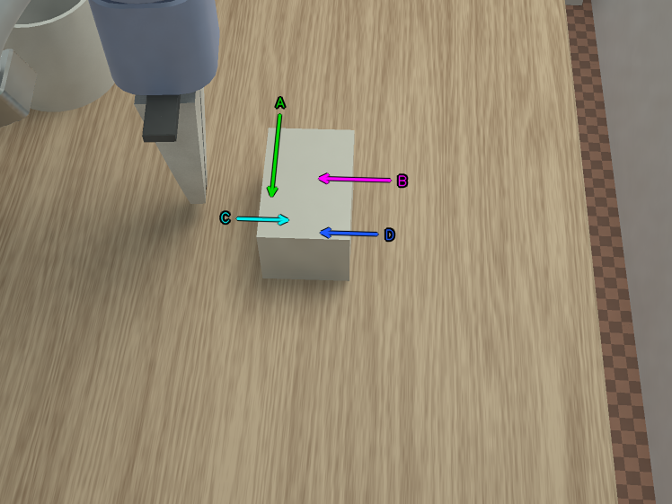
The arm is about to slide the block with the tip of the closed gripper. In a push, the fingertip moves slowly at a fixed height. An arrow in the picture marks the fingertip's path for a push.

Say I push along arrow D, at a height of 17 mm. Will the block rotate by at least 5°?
Yes.
